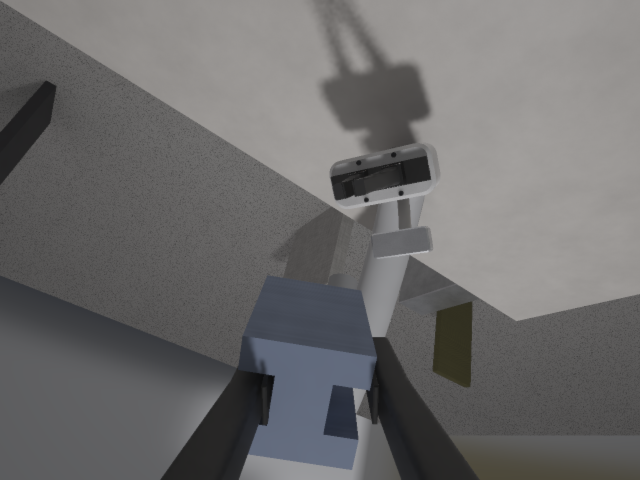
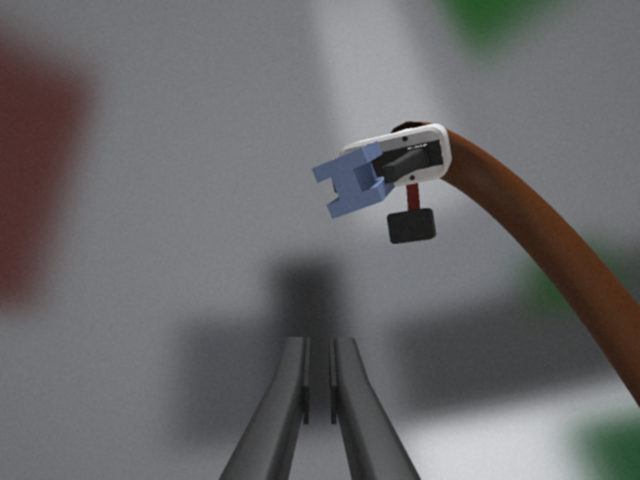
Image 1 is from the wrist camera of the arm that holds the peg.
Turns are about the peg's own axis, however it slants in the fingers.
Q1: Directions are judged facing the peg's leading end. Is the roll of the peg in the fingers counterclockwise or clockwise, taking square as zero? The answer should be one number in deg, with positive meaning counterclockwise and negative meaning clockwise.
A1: +9.6

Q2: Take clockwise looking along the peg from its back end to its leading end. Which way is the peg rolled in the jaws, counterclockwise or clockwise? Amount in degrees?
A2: 9.6° clockwise

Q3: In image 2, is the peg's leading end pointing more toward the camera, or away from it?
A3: toward

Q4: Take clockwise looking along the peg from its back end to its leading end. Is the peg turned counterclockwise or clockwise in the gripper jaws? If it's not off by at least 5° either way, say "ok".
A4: clockwise
